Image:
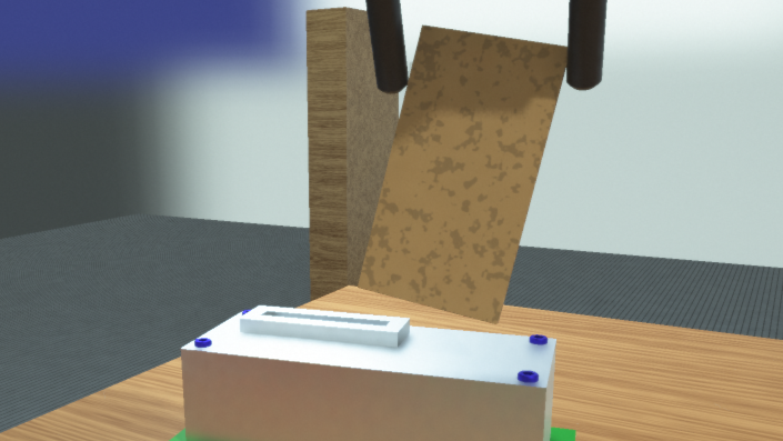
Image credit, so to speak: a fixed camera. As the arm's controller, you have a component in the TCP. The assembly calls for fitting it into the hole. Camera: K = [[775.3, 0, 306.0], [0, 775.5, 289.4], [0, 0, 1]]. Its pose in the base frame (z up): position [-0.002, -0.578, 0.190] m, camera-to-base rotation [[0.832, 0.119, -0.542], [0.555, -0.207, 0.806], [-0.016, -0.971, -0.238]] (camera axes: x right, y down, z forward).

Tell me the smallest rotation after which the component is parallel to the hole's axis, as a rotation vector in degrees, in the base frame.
[15, -8, 0]
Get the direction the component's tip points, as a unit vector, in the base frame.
[-0.13, -0.25, -0.96]
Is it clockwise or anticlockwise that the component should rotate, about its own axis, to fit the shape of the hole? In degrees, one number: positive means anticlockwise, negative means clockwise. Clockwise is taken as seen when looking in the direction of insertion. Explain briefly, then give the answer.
Across its tip, its midline runs from (359, 287) to (497, 324)
Matched to the hole, that would run from (359, 287) to (497, 324)
So it's rolled about 0°
Answer: 0
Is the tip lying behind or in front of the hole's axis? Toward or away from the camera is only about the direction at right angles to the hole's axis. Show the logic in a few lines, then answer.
Tip at (426, 305), hole at (323, 318)
Gap along the axis ≈ 11.9 mm
Pushed straight in, it lands at (425, 341)
Its miss has a component of 22.9 px toward the viewer
Scale that way ≈ 0.87 px/mm
Offset = 22.9 / 0.87 = 26.3 mm
Answer: in front
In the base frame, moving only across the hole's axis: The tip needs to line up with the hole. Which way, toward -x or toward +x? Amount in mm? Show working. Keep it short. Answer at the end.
Move to the right ≈ -33.5 mm, along [0.87, 0.48, 0.00]
Move away from the viewer ≈ 26.4 mm, along [-0.48, 0.87, 0.00]
x: -33.5 × 0.87 + 26.4 × -0.48 = -41.8 mm
Answer: -x, 41.8 mm
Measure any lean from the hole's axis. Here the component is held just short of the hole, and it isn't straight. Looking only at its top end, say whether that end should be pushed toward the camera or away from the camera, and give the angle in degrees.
Toward the camera, 9°
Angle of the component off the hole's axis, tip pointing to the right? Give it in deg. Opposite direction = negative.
-14
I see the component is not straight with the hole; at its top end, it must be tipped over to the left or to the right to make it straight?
It must be tipped to the left.
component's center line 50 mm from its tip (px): (467, 146)
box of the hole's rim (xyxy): [260, 310, 389, 326]
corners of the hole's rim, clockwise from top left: (260, 315), (267, 310), (389, 321), (385, 326)
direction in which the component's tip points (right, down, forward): [-0.23, 0.97, 0.10]
